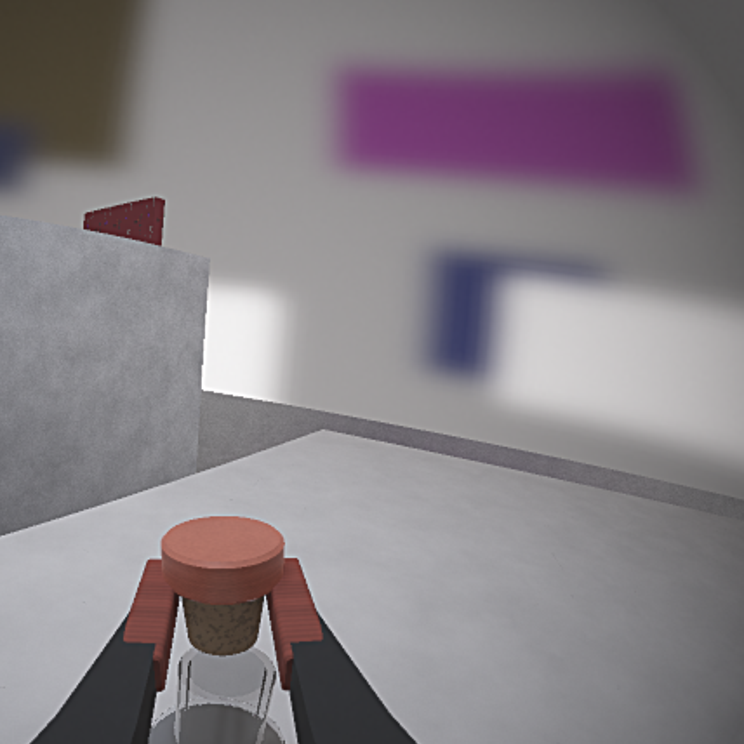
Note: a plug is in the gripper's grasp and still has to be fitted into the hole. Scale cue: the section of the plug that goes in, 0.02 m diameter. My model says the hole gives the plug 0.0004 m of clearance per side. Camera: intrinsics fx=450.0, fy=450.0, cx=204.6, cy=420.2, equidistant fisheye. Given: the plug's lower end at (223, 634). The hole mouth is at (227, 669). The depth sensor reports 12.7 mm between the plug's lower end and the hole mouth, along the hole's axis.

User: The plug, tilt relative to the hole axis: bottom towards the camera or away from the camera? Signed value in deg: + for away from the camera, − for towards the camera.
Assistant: -3

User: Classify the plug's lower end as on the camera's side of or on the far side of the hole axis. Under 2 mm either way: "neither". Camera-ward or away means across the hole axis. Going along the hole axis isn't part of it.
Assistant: neither

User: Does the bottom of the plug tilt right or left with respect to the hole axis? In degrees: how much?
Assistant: 5° right

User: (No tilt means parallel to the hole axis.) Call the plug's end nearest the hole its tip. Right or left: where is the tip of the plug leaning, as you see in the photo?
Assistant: right

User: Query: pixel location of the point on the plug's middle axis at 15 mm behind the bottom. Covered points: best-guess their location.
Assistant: (222, 584)

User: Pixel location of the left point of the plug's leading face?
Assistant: (188, 633)

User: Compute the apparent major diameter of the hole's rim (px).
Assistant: 79

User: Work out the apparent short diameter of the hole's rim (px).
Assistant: 51

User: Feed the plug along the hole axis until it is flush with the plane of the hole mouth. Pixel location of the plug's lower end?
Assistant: (218, 670)

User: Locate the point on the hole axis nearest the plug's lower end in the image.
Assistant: (232, 633)
